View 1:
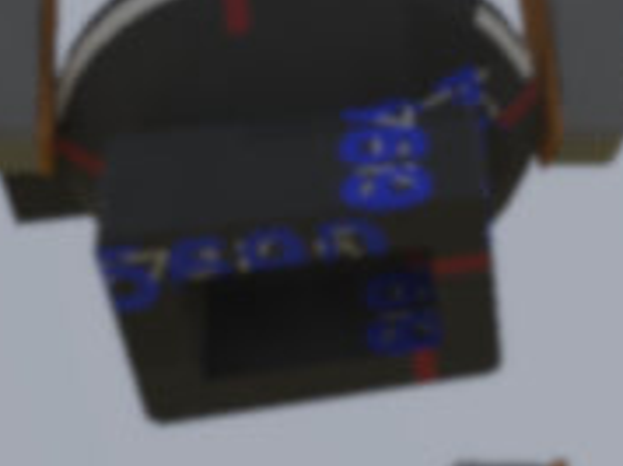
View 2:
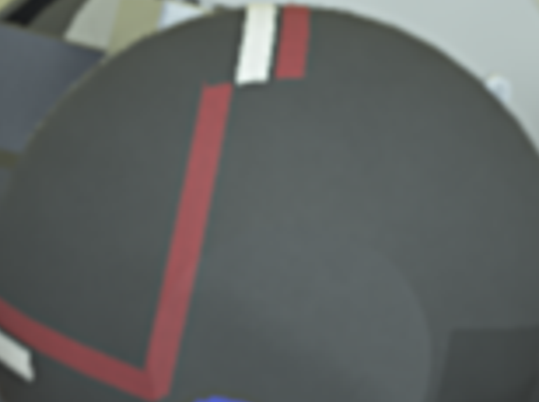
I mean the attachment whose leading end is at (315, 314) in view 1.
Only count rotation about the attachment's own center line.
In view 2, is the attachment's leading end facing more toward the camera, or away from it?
away
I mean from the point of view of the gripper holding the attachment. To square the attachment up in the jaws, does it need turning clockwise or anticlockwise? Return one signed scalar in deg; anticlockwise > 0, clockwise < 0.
11
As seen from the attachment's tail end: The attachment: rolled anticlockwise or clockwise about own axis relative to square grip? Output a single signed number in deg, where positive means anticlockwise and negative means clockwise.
-11
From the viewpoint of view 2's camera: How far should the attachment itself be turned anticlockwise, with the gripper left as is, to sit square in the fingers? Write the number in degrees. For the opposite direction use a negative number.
11
